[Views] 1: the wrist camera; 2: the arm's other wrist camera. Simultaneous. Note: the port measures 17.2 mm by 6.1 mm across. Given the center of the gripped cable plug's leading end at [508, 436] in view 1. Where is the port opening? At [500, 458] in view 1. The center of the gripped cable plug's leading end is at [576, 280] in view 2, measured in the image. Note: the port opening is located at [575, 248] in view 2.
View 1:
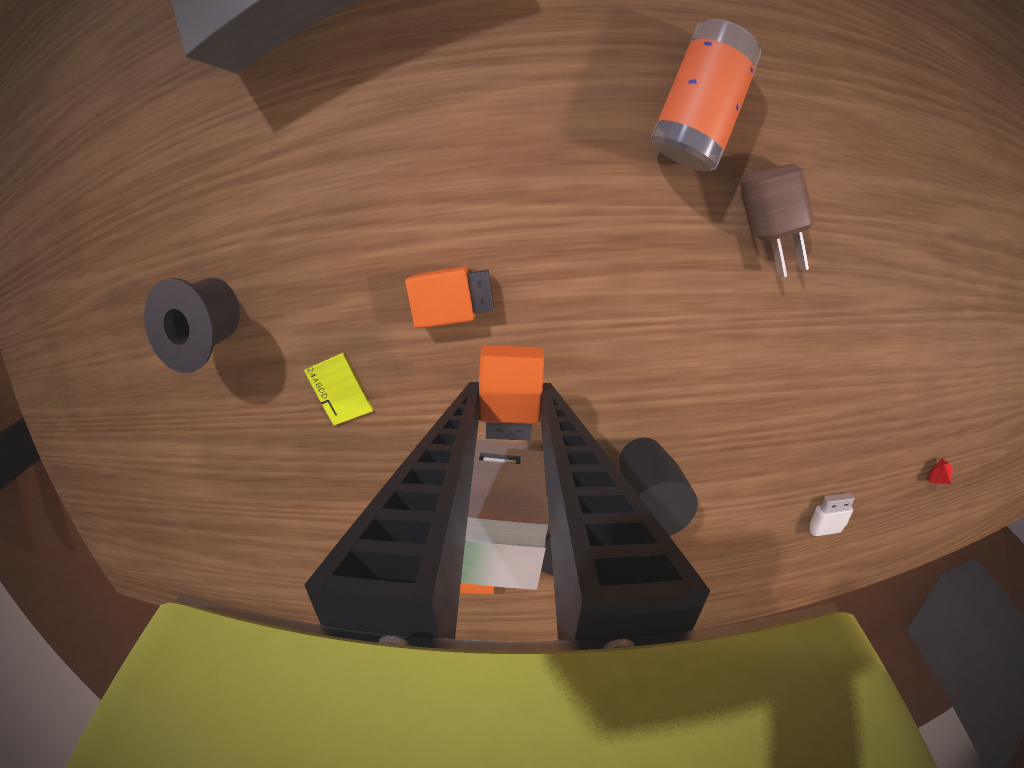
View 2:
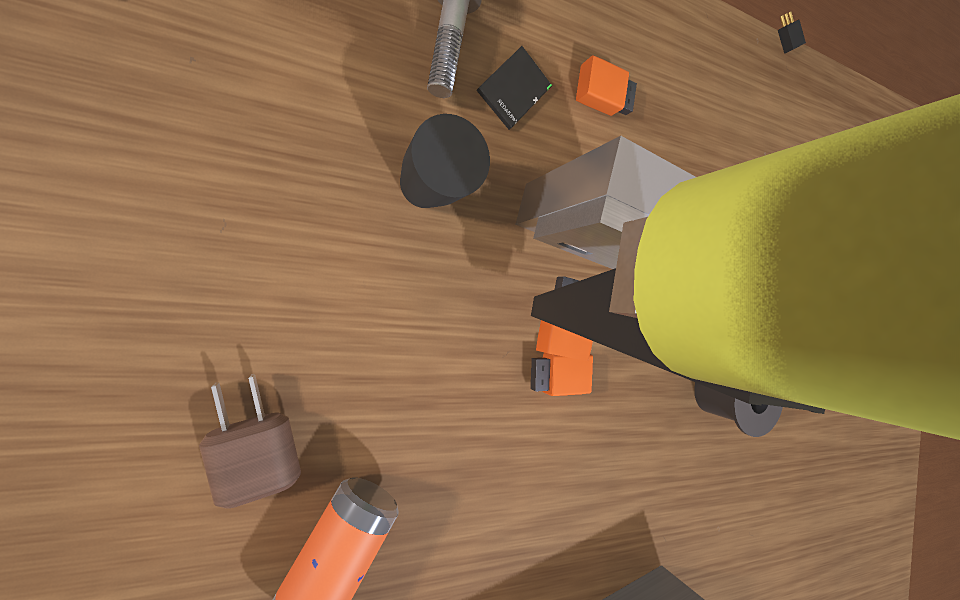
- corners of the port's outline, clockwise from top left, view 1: [479, 452], [520, 456], [520, 464], [478, 460]
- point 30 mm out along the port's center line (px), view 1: [506, 392]
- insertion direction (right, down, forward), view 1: [-0.09, 0.91, 0.39]
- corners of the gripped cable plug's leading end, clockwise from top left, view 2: [556, 276], [563, 276], [595, 284], [587, 285]
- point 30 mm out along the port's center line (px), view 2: [560, 309]
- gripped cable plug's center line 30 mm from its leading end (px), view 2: [563, 347]
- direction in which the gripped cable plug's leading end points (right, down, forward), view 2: [0.20, -0.98, 0.07]
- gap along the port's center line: 17 mm
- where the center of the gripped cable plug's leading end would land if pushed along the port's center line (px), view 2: [584, 245]
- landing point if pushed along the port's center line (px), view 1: [504, 472]
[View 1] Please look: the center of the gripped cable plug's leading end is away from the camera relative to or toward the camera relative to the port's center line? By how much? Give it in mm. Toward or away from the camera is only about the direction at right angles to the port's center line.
toward, 10 mm
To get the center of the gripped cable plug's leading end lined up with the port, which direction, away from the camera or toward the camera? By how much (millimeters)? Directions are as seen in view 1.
away, 10 mm
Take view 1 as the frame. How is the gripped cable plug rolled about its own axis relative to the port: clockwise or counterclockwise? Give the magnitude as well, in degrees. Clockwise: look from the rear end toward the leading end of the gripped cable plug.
counterclockwise, 1 degree
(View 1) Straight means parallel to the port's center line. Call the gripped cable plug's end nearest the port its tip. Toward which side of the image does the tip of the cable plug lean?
Right
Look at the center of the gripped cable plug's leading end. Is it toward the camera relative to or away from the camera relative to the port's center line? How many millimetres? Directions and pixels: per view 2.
toward, 10 mm
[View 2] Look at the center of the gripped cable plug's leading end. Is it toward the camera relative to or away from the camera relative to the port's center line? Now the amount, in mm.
toward, 10 mm
